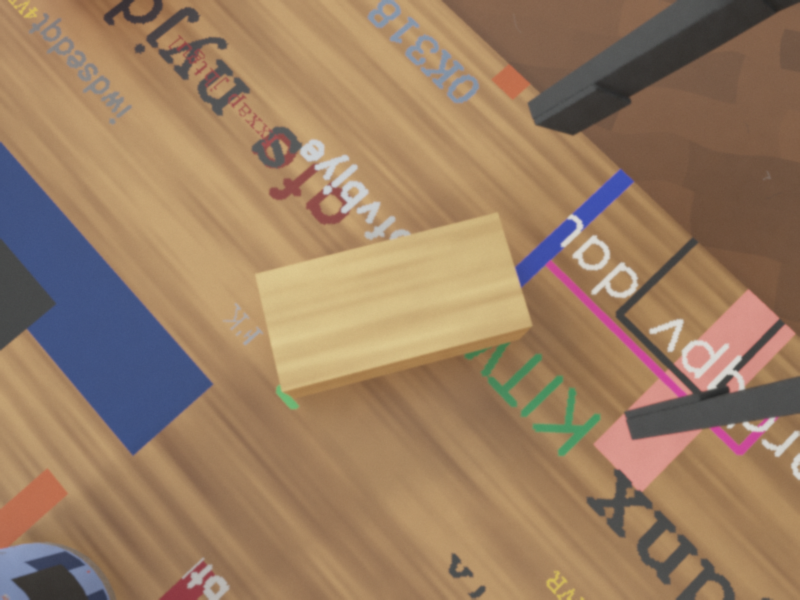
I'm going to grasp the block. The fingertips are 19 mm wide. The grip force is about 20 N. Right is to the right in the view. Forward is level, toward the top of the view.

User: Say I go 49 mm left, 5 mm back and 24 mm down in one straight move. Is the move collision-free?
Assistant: Yes.
